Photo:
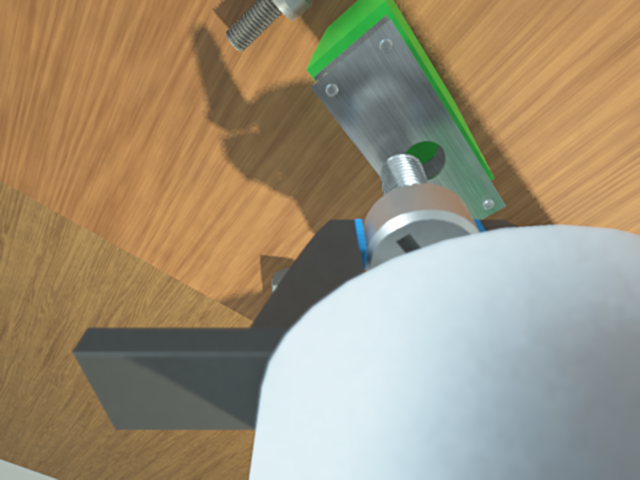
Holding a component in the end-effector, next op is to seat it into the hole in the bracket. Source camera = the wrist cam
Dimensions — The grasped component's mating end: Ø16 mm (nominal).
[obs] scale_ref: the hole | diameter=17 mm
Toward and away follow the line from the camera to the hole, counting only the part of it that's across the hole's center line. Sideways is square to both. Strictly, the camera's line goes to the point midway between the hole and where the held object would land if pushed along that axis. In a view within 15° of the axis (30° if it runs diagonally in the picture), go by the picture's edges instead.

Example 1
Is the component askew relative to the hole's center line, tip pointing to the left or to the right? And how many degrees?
0°

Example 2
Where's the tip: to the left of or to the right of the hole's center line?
Left

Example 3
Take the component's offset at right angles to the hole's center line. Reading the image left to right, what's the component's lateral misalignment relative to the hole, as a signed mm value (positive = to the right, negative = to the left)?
-9.3 mm

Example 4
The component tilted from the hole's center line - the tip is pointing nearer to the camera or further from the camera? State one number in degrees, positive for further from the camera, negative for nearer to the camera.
0

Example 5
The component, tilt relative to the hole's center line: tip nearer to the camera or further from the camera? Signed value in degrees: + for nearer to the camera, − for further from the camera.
0

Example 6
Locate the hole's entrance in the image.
(423, 161)

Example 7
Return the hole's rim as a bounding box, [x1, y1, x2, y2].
[402, 140, 446, 181]

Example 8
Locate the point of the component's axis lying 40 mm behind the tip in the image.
(416, 232)

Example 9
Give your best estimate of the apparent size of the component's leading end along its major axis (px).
40 px

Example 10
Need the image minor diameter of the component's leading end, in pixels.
35 px

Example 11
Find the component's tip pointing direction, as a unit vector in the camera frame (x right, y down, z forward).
[0.06, -0.57, 0.82]

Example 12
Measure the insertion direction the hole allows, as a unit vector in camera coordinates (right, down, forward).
[0.05, -0.57, 0.82]

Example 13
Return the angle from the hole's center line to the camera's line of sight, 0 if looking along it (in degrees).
26°

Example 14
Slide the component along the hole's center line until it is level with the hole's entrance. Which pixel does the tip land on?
(398, 161)
